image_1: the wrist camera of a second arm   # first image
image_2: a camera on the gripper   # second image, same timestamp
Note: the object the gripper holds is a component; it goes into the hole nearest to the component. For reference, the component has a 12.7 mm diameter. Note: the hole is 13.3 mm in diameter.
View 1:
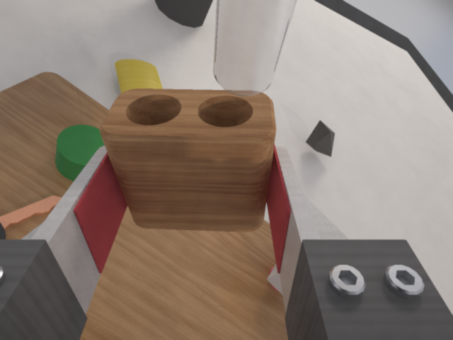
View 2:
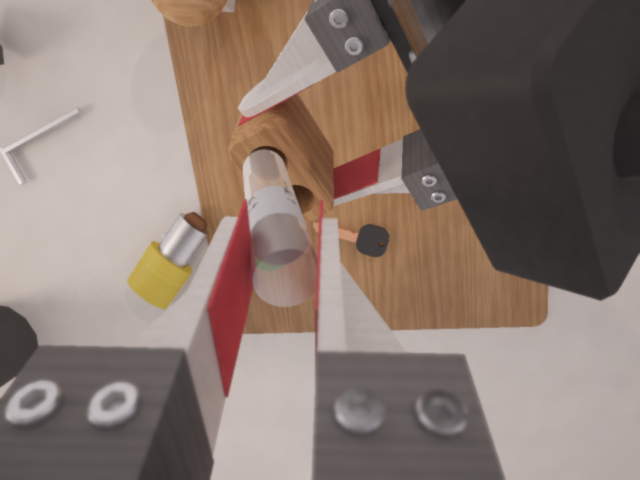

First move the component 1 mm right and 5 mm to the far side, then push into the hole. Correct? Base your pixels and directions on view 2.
No. Swing the component's tail end 8 deg left and 16 deg to the far side, pivoting on its tip. Then make that move, and push it straight in.
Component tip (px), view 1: (243, 75)
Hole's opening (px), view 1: (225, 110)
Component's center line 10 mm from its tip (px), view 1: (250, 33)
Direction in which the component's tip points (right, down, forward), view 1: [-0.08, 0.46, 0.88]
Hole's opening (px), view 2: (268, 163)
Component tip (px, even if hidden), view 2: (263, 169)
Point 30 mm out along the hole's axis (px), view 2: (255, 222)
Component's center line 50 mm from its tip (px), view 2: (282, 252)
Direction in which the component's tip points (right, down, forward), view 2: [-0.19, -0.48, 0.86]
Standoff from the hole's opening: 11 mm
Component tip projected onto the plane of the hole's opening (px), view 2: (267, 150)
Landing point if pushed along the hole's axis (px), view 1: (241, 117)

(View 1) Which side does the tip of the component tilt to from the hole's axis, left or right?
Left

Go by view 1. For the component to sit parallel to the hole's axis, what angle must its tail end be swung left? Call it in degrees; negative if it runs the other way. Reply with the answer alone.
5
